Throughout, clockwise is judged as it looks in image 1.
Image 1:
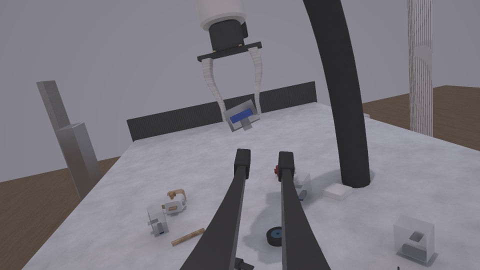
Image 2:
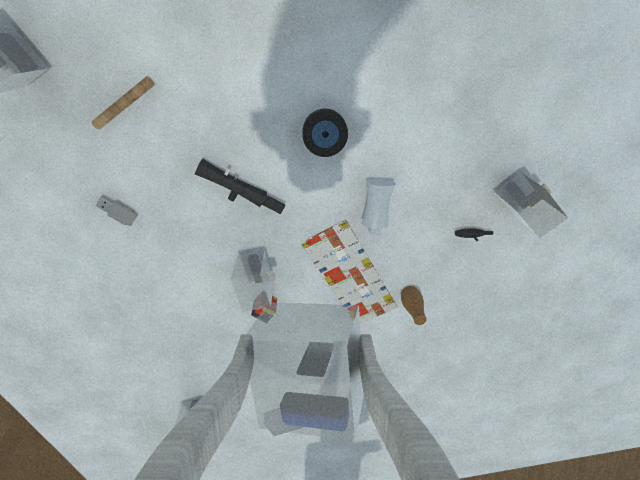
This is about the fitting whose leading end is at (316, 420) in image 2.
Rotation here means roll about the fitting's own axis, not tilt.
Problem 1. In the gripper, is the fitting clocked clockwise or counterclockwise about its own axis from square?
Counterclockwise
